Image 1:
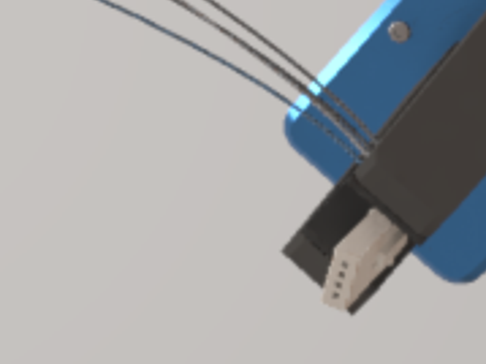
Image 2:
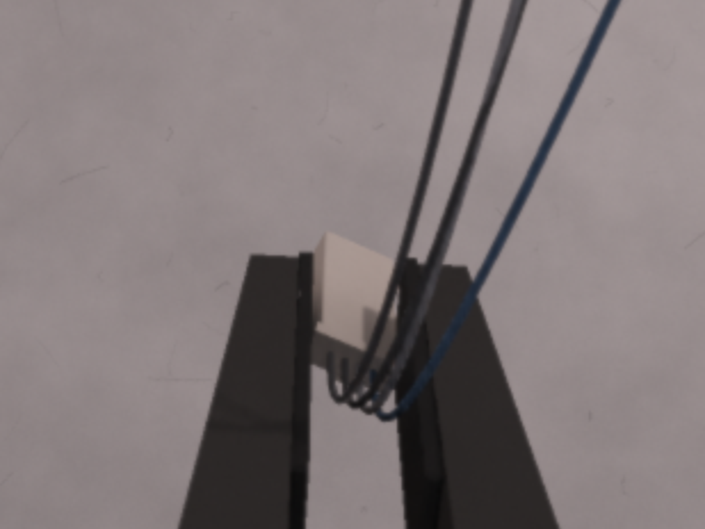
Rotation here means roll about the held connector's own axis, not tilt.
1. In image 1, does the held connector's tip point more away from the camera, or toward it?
toward
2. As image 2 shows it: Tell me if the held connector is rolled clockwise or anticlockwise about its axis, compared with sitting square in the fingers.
clockwise
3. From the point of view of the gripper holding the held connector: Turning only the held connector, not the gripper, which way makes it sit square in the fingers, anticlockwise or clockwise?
anticlockwise
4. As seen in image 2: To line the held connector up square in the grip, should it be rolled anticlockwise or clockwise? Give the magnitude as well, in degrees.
anticlockwise, 23 degrees
